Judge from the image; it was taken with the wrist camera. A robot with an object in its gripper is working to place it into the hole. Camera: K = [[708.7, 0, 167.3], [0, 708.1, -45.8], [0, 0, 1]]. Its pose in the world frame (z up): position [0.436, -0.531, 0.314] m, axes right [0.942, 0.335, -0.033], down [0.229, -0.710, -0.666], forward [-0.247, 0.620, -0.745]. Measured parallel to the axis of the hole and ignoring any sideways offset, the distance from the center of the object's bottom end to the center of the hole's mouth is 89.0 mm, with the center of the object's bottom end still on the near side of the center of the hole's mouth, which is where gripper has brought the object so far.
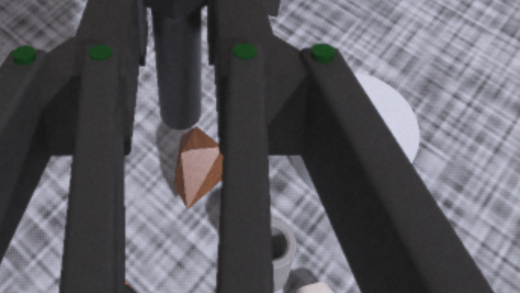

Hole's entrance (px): [270, 241]
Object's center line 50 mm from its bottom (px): [176, 14]
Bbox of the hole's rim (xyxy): [254, 225, 287, 258]
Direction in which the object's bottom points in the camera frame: [0.03, 0.67, 0.75]
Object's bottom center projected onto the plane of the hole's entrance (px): [185, 225]
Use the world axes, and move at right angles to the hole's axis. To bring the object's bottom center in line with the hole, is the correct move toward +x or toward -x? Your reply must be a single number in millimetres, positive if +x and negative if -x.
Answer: +34
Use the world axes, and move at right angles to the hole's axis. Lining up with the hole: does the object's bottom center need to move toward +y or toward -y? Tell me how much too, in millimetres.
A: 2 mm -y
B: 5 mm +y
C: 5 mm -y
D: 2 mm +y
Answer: B
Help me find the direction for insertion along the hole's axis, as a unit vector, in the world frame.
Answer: [0.00, 0.00, -1.00]
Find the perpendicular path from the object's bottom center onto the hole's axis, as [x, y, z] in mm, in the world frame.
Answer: [33.6, 4.7, 0.0]
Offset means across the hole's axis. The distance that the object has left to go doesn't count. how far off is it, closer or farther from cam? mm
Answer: farther, 2 mm
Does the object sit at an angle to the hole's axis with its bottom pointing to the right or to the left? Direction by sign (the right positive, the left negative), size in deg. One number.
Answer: 0
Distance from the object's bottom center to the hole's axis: 34 mm
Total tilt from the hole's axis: 0°
